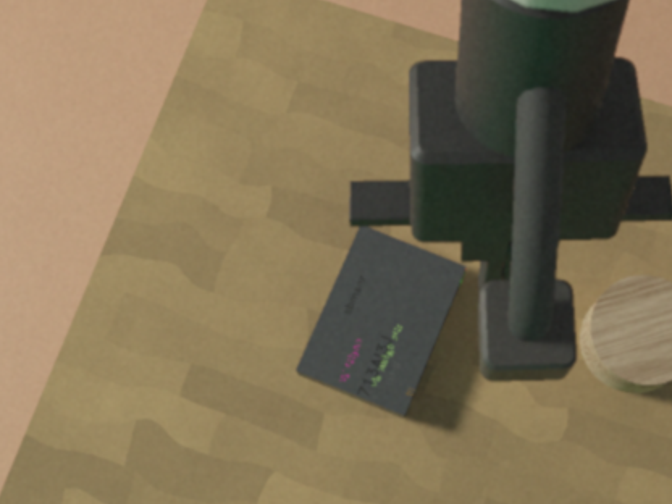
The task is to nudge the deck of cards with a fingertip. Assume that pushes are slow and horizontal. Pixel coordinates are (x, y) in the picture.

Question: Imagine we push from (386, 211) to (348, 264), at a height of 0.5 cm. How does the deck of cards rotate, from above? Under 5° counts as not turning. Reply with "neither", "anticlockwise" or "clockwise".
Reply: anticlockwise
